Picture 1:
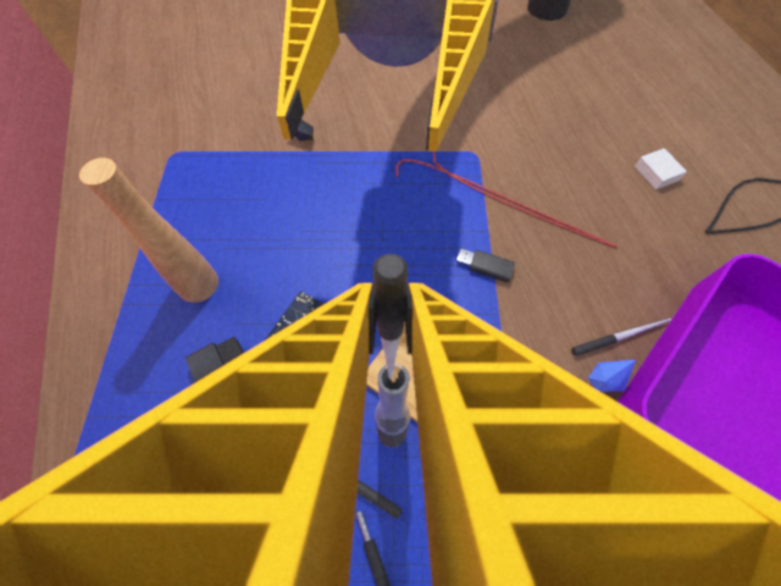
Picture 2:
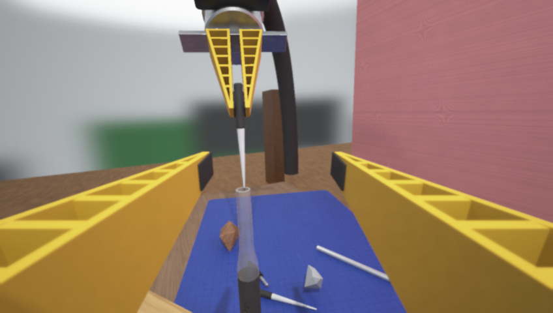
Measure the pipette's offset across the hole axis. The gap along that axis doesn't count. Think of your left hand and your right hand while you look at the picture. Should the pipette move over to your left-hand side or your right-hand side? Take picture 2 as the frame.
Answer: It should move over to the left-hand side.

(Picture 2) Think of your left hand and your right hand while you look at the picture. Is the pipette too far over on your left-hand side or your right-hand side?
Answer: It's too far over on the right-hand side.

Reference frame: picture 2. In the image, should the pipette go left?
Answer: Yes
